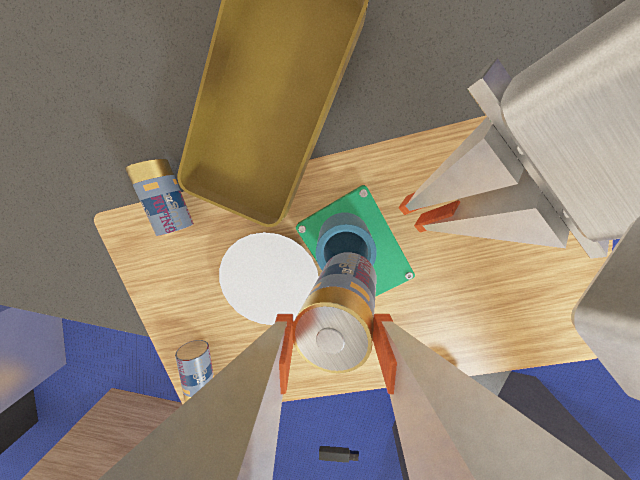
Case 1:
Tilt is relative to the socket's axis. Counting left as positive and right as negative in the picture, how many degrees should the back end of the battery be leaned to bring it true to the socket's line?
-10°

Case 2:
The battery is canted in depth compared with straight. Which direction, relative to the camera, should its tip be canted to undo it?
Toward the camera

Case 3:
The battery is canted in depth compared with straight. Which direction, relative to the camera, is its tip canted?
Away from the camera

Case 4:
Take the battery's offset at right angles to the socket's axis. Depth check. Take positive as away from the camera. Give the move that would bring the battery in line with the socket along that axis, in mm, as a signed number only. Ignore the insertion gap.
-2
